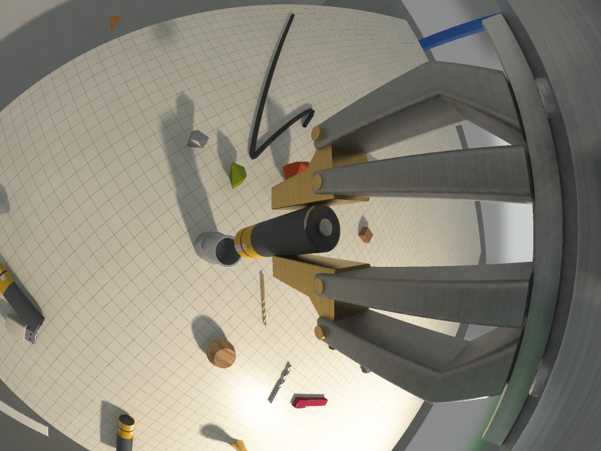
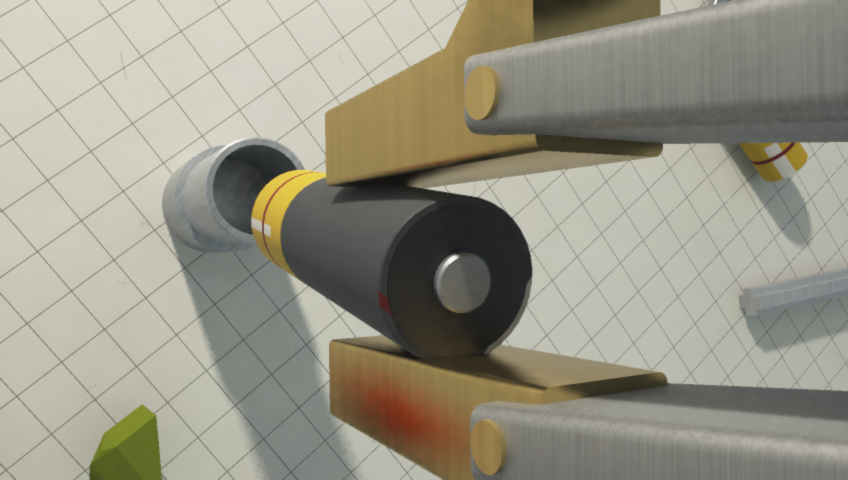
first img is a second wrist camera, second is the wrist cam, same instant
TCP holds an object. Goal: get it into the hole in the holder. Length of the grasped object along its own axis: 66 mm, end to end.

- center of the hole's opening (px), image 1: (228, 251)
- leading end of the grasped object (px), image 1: (248, 242)
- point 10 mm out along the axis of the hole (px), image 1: (233, 252)
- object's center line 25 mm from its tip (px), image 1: (269, 238)
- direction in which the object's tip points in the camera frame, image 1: [-0.61, 0.15, 0.78]
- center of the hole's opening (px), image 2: (258, 189)
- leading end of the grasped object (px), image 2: (301, 220)
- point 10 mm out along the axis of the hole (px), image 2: (269, 186)
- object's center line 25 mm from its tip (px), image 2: (344, 236)
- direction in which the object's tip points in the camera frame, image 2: [-0.40, -0.12, 0.91]
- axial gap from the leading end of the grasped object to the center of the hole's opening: 34.3 mm
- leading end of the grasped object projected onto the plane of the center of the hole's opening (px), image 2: (258, 226)
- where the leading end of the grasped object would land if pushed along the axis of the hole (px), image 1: (228, 240)

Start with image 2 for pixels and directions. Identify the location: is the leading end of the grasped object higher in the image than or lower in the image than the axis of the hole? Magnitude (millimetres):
8.0 mm lower

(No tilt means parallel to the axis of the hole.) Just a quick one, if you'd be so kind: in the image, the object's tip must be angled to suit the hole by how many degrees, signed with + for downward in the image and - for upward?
+7.9°

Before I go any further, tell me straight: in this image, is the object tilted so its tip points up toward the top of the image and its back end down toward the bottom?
Yes
